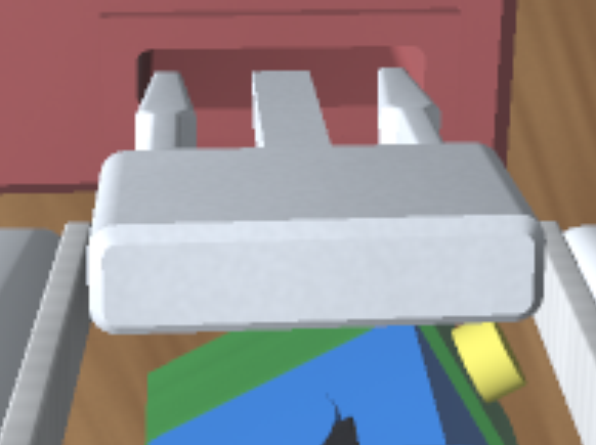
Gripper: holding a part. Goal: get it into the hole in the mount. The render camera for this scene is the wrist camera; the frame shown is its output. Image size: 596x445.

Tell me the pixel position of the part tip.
(280, 93)

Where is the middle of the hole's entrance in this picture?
(281, 77)

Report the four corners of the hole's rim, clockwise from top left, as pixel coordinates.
(135, 49), (425, 45), (423, 105), (137, 110)

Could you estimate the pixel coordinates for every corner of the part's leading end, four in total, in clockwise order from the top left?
(153, 71), (405, 67), (405, 115), (154, 120)

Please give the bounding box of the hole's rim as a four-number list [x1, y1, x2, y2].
[135, 45, 425, 110]

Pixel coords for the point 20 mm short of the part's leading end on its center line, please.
(295, 161)

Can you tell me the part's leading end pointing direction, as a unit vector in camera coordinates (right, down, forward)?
[-0.08, -0.24, 0.97]

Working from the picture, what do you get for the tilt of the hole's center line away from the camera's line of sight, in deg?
22

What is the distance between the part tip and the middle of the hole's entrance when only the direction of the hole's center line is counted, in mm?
4

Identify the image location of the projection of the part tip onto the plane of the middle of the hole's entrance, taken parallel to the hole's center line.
(277, 78)

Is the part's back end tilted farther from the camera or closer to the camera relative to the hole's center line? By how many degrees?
6° closer

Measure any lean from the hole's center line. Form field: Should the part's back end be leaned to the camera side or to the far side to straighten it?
The back end should be leaned 6° to the far side.

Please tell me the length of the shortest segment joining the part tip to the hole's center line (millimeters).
0
